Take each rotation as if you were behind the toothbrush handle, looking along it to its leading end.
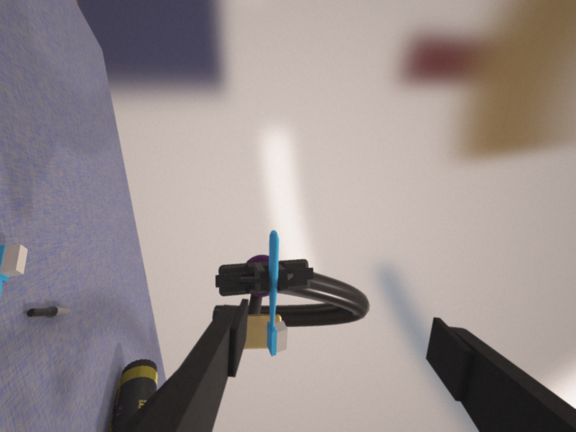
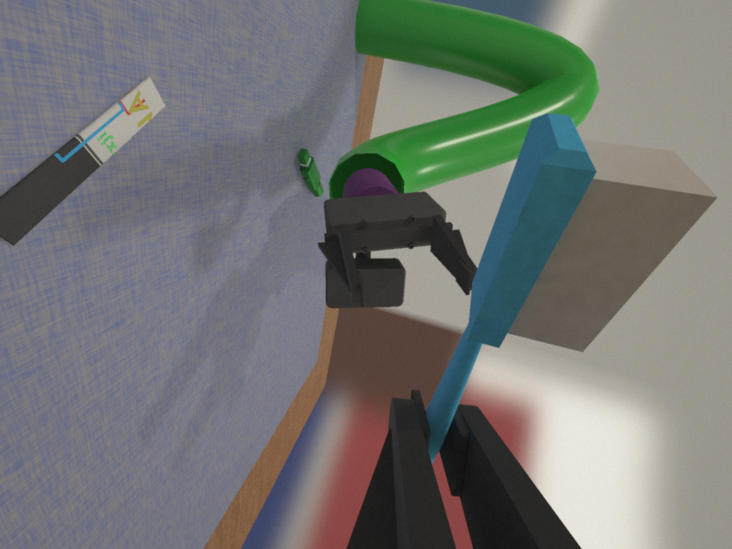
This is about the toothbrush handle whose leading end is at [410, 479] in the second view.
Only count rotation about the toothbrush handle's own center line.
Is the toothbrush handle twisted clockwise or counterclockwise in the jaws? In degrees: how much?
Clockwise, 13 degrees

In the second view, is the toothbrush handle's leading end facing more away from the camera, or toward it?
Away
